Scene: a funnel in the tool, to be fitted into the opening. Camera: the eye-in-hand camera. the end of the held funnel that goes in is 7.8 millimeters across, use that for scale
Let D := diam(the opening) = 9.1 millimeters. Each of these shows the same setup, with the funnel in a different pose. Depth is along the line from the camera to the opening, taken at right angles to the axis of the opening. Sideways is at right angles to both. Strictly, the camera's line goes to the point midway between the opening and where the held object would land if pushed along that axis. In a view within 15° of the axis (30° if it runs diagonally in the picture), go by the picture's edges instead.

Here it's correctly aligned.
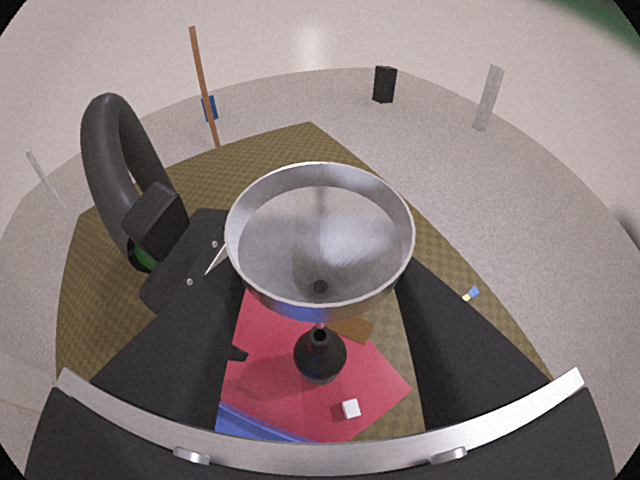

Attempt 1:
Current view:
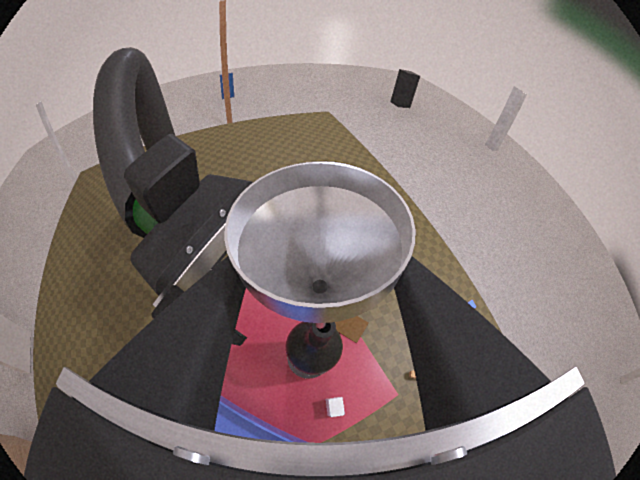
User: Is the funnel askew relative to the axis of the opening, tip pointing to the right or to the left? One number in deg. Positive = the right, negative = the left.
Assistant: 6
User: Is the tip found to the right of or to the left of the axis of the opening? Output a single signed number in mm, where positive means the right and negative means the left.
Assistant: -2.9
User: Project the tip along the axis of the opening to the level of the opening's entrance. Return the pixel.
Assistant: (317, 328)

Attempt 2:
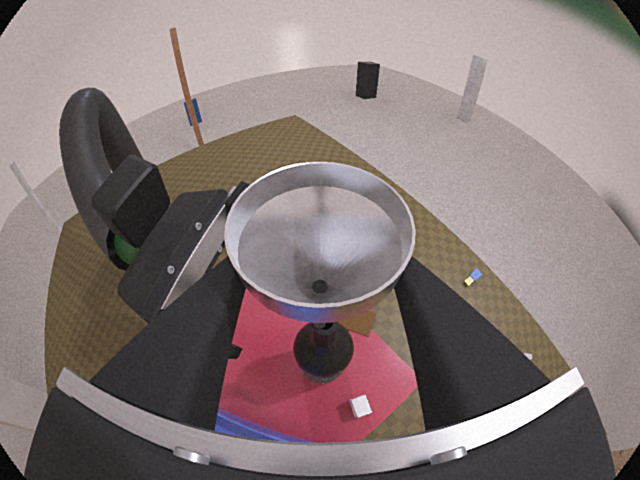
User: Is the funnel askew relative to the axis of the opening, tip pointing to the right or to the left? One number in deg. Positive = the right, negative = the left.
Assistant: 0
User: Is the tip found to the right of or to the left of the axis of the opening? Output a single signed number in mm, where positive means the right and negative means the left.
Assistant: -3.0
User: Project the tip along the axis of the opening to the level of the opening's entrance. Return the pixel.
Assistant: (319, 323)

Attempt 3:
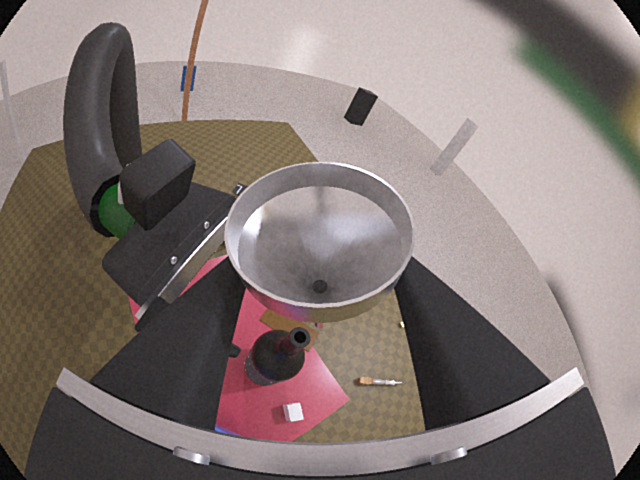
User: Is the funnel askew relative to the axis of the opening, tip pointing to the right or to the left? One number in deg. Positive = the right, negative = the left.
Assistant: 21
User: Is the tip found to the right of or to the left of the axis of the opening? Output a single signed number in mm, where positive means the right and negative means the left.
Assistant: 1.6
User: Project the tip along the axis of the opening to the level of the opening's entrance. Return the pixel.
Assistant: (302, 337)

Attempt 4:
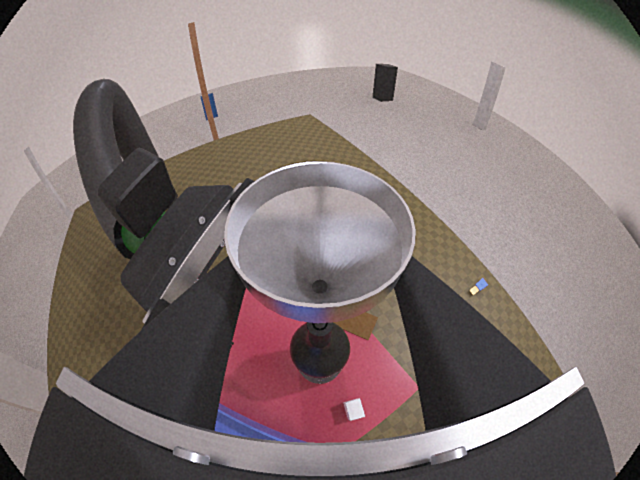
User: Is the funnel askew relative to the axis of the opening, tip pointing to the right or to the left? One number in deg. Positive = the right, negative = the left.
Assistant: 0
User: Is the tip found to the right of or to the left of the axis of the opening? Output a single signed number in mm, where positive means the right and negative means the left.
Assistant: 0.0
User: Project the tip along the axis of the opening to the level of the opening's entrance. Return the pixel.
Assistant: (319, 323)

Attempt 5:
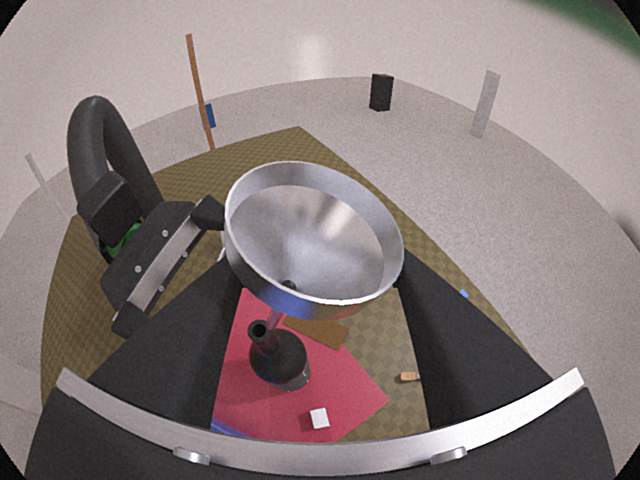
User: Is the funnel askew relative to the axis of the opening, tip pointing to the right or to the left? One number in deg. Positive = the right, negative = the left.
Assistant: -15
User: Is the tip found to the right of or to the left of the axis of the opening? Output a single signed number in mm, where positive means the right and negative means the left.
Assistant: 7.7
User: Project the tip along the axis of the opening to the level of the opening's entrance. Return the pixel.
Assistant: (274, 331)

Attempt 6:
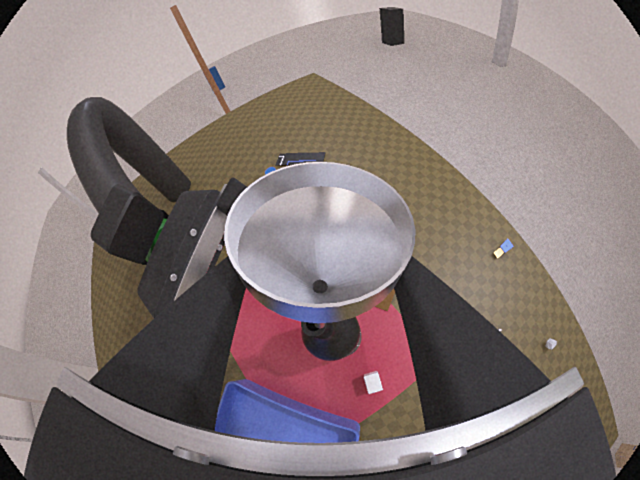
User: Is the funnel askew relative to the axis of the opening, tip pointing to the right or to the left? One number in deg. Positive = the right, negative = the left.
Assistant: -10
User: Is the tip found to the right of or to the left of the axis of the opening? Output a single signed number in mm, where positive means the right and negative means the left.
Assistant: 4.4
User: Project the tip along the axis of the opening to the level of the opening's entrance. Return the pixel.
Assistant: (320, 323)

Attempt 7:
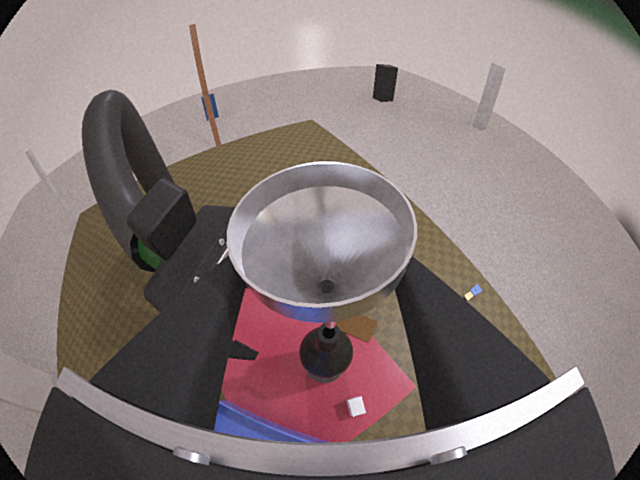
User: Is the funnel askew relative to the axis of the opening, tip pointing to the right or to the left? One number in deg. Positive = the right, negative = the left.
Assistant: 4
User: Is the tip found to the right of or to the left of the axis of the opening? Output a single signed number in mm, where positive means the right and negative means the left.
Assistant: 0.2
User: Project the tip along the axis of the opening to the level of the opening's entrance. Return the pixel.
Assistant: (328, 334)
